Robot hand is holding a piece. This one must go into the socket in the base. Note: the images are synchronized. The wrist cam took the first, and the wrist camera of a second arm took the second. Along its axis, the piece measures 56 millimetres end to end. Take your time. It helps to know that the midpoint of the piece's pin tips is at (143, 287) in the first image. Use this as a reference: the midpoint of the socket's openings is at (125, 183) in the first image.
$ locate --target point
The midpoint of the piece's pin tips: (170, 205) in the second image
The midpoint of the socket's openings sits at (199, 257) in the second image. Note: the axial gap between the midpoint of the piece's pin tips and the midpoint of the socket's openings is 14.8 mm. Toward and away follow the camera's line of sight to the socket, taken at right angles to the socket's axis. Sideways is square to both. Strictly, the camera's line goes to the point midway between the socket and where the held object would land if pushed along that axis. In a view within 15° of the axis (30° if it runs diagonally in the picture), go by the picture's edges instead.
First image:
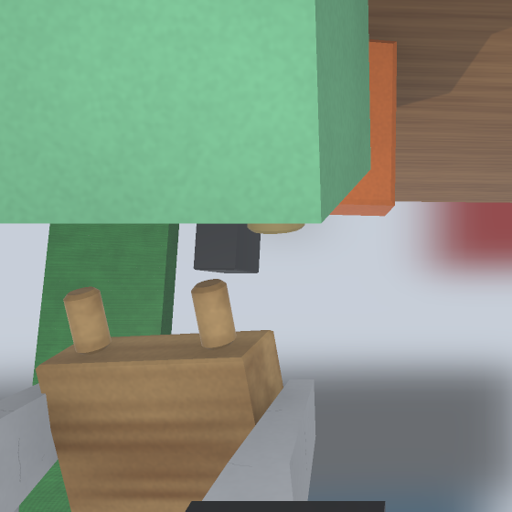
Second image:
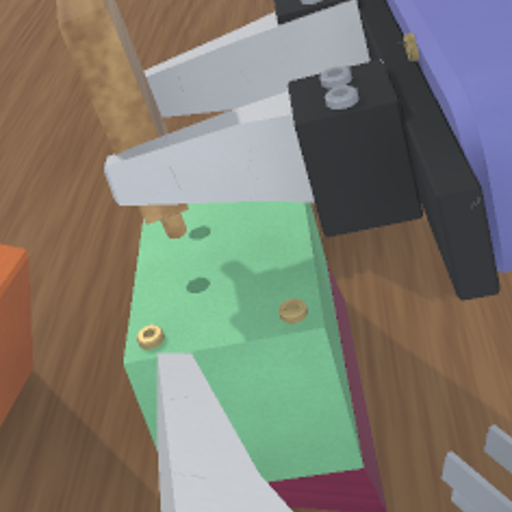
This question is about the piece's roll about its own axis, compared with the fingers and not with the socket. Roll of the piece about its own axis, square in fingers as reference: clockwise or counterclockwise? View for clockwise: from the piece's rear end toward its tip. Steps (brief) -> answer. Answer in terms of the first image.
Across its tip, its midline runs from (67, 291) to (223, 282)
Square in the fingers, that would run from (57, 297) to (229, 277)
So it's rolled about 10° counterclockwise
Answer: counterclockwise
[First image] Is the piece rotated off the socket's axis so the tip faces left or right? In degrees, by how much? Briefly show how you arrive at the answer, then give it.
Tip at (143, 287)
30 mm back along its center line: (184, 481)
If it were straight, that would be at (157, 487)
The difference has a component of 28.1 px right
At about 7.72 px/mm, that's 28.1 / 7.72 = 3.6 mm
Its rear end leans asin(3.6 / 30) = 7° that way, so its tip points left
Answer: left, 7°
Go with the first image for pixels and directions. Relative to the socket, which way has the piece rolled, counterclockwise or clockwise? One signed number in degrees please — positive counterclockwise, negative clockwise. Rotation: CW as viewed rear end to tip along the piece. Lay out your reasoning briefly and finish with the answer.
Across its tip, its midline runs from (67, 291) to (223, 282)
Matched to the socket, that would run from (57, 297) to (229, 277)
So it's rolled about 10° counterclockwise
Answer: 10
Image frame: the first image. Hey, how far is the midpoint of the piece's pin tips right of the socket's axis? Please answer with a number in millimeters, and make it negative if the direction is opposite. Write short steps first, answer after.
Tip at (143, 287), socket at (125, 183)
Gap along the axis ≈ 14.8 mm
Pushed straight in, it lands at (135, 180)
Its miss has a component of 9.8 px right
Scale that way ≈ 8.44 px/mm
Offset = 9.8 / 8.44 = 1.2 mm
Answer: 1.2
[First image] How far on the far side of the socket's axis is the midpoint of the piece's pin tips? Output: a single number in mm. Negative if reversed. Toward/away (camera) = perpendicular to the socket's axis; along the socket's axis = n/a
2.0
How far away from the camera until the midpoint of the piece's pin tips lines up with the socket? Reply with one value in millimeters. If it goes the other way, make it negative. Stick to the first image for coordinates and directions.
-2.0
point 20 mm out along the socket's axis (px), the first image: (136, 329)
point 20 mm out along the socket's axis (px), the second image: (174, 183)
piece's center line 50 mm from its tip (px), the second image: (89, 12)
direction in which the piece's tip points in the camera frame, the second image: [0.34, 0.82, 0.46]
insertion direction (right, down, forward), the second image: [0.30, 0.88, 0.37]
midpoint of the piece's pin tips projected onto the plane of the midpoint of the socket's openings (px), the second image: (189, 259)
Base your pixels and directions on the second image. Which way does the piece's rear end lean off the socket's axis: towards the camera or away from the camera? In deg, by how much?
towards, 6°
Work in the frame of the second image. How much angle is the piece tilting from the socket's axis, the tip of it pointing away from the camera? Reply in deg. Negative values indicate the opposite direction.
6
